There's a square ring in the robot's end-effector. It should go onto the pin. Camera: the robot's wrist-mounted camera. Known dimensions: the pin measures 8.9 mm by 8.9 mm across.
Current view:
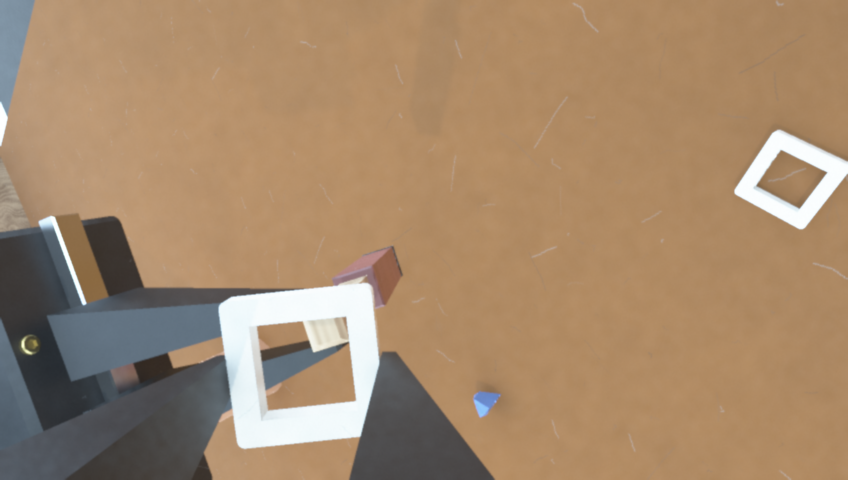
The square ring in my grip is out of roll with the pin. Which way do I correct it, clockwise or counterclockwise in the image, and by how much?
Counterclockwise, by 12.1°.

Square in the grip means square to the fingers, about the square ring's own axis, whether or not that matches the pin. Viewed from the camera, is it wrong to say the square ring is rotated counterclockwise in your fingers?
No

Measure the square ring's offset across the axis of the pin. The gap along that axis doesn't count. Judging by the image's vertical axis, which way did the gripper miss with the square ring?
Down

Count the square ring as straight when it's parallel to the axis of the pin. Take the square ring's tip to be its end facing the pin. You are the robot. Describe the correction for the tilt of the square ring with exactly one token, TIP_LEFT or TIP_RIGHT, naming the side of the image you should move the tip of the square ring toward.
TIP_RIGHT

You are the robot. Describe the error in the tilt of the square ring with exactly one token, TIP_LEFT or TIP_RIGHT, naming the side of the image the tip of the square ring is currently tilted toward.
TIP_LEFT
